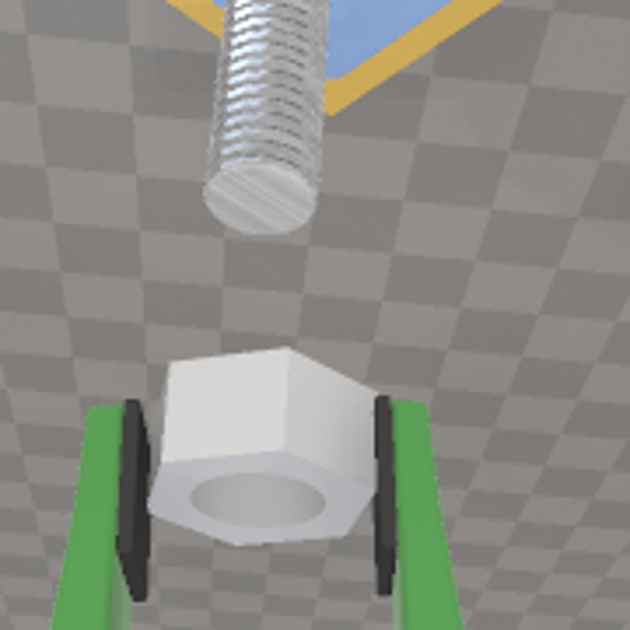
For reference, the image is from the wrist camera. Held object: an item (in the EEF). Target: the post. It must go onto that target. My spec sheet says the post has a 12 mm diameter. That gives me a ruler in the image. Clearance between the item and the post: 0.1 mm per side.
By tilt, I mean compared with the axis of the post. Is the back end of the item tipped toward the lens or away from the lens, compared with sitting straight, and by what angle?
Away from the lens, 2°
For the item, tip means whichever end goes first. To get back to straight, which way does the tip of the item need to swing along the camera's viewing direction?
Away from the camera
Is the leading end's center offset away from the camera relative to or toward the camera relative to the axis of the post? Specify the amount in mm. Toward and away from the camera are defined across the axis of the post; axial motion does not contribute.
0.4 mm toward
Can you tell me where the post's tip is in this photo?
[260, 202]
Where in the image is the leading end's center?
[263, 402]
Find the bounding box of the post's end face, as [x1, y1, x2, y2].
[204, 166, 315, 236]
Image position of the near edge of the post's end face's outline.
[263, 166]
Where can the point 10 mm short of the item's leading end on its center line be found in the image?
[258, 499]
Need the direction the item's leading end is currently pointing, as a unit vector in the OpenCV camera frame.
[0.02, -0.89, 0.46]
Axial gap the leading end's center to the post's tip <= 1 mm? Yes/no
no
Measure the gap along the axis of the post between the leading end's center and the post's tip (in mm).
23.9
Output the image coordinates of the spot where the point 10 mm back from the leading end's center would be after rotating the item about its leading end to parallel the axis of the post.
[256, 497]
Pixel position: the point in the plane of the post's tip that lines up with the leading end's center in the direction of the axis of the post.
[279, 202]
